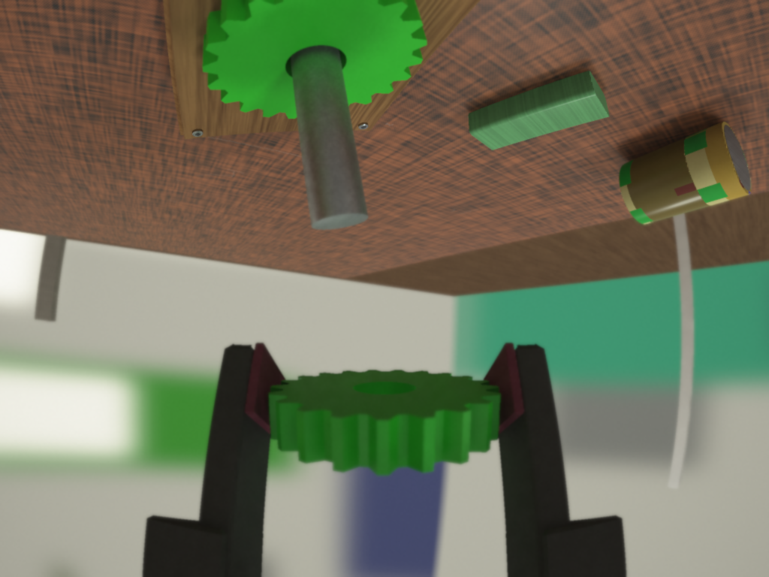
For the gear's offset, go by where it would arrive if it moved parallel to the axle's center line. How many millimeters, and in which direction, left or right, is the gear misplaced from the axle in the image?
3.5 mm, right

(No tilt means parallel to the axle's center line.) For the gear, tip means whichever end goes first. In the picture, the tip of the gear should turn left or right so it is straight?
left

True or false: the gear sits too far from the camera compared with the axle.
True

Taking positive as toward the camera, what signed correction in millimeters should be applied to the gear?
+12.0 mm

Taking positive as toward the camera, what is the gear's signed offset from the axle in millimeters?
-12.0 mm
